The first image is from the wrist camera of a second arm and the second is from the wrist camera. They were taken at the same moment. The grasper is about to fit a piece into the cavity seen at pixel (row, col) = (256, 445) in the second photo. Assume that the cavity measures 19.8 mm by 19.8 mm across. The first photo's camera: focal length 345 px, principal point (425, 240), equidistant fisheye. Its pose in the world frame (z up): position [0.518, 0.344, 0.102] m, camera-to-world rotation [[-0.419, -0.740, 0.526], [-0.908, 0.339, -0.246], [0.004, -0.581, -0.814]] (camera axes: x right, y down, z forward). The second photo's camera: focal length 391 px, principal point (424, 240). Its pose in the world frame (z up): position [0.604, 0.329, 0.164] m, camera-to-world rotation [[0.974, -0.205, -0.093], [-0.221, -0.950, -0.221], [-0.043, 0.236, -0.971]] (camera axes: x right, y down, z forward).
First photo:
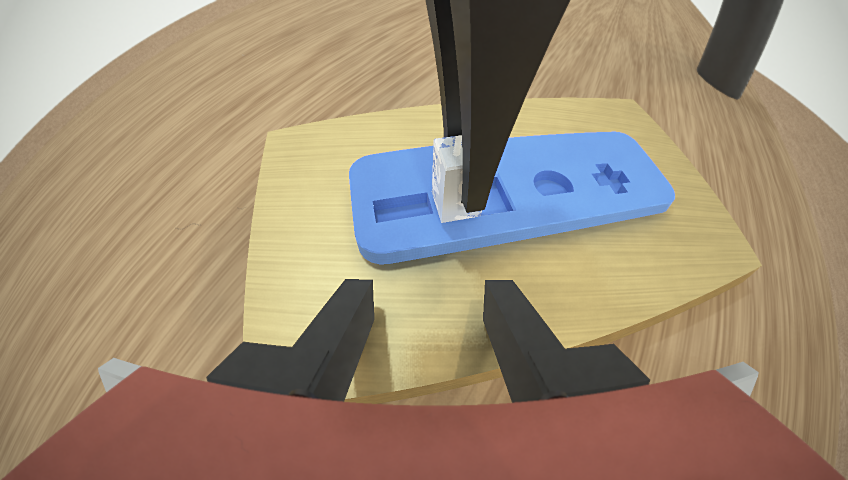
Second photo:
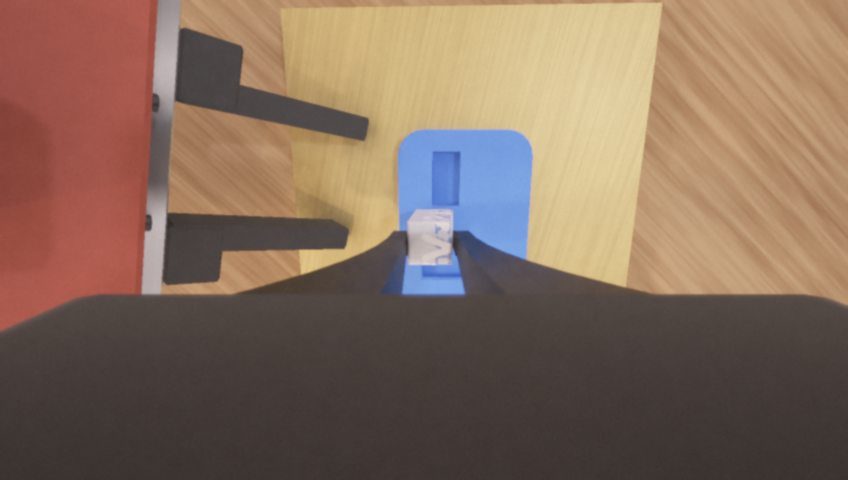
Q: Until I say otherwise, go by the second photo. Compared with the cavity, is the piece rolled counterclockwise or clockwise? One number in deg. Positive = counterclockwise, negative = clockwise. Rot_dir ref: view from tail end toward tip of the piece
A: 1

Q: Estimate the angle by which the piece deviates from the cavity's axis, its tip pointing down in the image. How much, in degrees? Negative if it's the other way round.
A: 0

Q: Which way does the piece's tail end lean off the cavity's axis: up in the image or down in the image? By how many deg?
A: 0 deg

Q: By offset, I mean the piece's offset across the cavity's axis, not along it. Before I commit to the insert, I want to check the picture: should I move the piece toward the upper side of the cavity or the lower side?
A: Move it toward the lower side in the picture.

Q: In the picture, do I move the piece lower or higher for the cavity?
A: Move it lower in the picture.

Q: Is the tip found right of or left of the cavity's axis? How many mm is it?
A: 4.5 mm left

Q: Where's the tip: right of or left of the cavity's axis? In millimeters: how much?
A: 4.5 mm left

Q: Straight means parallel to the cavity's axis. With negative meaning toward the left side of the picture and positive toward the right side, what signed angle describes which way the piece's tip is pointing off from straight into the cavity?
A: +3°
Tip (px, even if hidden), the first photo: (455, 204)
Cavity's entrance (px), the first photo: (483, 194)
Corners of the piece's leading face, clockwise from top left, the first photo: (433, 194), (467, 188), (478, 216), (442, 222)
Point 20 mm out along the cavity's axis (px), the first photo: (490, 157)
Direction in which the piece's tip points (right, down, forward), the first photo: [-0.01, 0.54, 0.84]
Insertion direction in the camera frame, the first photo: [0.00, 0.58, 0.81]
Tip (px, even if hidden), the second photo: (434, 227)
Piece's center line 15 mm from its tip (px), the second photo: (432, 235)
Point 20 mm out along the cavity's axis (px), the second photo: (445, 270)
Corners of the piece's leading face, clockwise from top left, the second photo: (418, 211), (451, 211), (451, 243), (418, 243)
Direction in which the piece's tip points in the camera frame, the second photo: [0.09, -0.23, 0.97]
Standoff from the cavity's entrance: 1.6 mm
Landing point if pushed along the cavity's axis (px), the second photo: (434, 226)
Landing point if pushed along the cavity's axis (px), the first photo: (455, 207)

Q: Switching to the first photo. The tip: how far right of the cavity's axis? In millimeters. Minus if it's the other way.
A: -10.4

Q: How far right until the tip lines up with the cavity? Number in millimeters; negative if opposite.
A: 10.4
